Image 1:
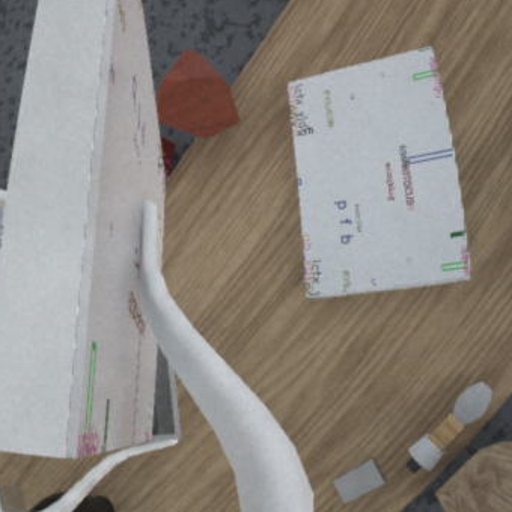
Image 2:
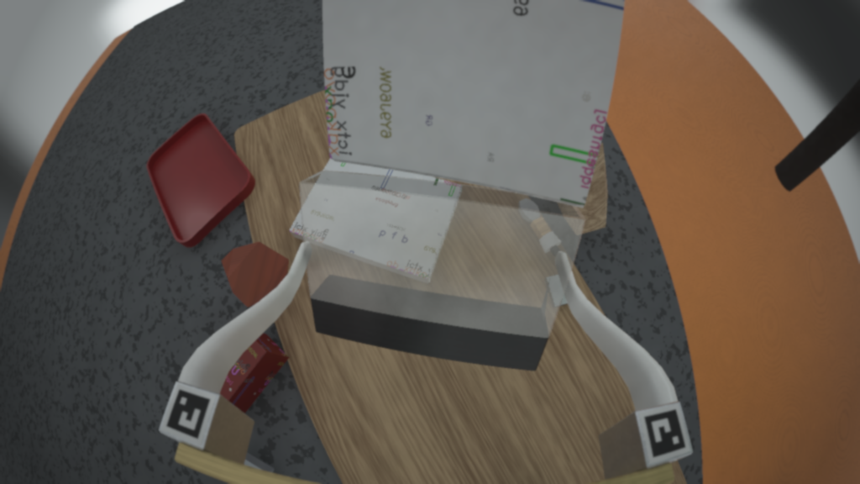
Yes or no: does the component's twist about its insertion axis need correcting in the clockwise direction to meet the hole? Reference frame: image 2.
No

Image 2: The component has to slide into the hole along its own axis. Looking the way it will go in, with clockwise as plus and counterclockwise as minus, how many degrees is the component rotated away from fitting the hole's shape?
+9°

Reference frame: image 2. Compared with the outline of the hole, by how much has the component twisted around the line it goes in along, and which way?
Clockwise, 9°.

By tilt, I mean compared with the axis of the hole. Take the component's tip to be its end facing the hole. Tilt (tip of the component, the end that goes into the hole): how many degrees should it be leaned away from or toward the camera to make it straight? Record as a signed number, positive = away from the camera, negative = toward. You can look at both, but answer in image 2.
-10°

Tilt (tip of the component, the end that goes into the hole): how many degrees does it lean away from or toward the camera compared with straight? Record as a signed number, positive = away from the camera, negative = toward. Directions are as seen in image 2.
10°

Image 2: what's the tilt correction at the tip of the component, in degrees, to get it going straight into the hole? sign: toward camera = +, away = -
+10°

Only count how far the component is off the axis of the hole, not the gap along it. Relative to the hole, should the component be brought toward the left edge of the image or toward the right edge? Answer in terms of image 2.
It should be brought toward the left edge.

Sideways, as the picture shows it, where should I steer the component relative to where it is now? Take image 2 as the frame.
Further left

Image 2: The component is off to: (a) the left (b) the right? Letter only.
b

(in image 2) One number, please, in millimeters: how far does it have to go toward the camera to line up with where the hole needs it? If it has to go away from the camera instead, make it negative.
+0.8 mm

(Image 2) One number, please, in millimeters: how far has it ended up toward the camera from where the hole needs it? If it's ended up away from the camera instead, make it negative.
-0.8 mm
